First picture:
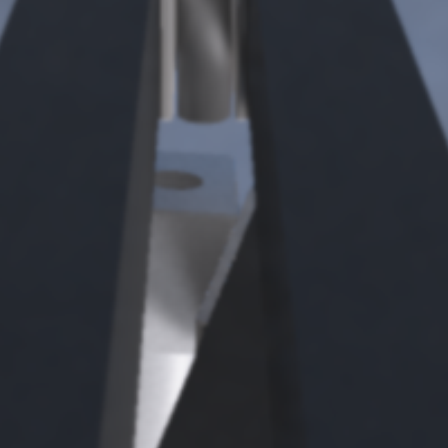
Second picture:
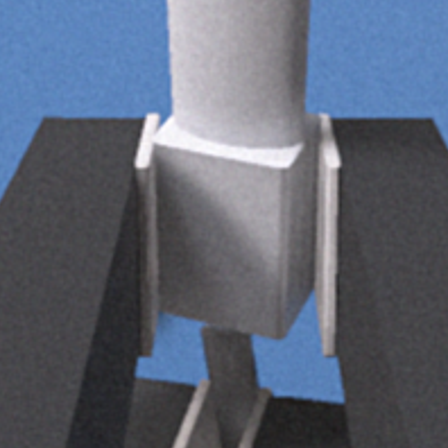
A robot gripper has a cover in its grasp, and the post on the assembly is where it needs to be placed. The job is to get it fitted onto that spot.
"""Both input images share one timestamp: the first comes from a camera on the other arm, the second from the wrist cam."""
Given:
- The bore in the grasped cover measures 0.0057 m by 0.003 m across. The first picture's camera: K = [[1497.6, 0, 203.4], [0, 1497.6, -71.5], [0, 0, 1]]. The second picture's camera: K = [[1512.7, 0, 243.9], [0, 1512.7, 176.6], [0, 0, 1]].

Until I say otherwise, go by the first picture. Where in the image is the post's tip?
[203, 120]
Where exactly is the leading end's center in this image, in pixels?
[174, 180]
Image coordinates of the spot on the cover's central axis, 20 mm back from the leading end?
[154, 333]
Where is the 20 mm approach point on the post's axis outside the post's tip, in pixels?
[203, 288]
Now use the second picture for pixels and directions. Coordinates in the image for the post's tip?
[224, 326]
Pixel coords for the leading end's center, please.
[238, 299]
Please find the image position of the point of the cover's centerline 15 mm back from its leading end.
[238, 158]
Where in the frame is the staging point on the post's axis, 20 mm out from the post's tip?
[194, 150]
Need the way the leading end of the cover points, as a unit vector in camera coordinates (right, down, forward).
[0.00, 0.85, 0.53]
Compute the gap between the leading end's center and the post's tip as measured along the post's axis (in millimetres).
5 mm
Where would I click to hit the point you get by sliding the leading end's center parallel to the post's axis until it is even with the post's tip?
[245, 344]
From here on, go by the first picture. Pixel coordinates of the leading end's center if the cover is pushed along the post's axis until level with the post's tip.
[174, 132]
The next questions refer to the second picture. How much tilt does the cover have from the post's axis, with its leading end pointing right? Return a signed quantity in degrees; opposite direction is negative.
-7
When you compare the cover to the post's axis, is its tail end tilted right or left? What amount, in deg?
right, 7°
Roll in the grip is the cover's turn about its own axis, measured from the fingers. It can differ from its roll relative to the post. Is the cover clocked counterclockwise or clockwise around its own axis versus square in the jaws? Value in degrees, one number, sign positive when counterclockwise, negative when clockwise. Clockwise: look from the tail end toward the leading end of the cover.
-21
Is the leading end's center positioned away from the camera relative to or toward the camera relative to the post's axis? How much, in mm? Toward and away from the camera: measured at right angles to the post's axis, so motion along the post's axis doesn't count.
toward, 3 mm
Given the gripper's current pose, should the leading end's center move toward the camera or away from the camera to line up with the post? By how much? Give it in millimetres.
away, 3 mm
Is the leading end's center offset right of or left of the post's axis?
right
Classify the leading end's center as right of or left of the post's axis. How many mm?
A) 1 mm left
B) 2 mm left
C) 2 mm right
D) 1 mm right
C
